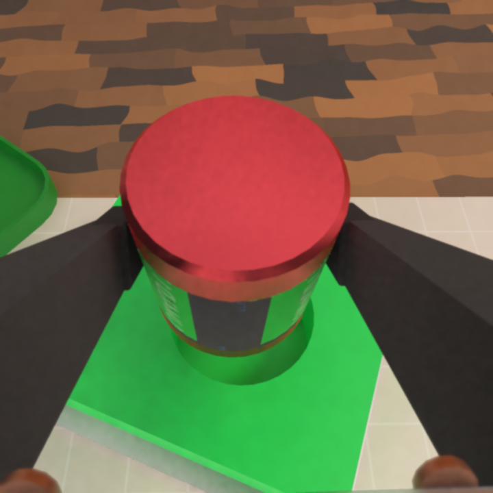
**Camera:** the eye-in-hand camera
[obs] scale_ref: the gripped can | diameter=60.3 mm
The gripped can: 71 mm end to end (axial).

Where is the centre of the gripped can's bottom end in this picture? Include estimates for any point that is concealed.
(233, 283)
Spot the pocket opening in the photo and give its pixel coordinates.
(241, 312)
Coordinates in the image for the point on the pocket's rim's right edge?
(313, 311)
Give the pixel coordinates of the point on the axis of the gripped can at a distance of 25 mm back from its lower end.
(233, 255)
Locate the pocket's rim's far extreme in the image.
(241, 250)
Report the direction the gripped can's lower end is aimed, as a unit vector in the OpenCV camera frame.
[-0.04, 0.48, 0.88]
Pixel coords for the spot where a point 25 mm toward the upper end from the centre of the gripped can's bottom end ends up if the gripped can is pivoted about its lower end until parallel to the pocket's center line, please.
(232, 251)
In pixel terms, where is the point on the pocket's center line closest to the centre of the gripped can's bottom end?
(242, 284)
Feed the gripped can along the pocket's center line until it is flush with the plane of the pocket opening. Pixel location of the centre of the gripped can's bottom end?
(233, 311)
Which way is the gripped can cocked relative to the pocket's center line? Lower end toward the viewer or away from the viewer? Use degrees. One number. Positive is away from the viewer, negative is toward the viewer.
3
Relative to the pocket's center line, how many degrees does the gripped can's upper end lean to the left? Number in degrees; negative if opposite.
-1
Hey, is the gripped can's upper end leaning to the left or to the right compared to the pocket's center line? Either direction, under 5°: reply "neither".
neither
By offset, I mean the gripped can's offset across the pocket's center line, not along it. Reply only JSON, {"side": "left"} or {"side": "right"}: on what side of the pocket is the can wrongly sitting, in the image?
{"side": "left"}
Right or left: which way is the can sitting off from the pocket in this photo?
left
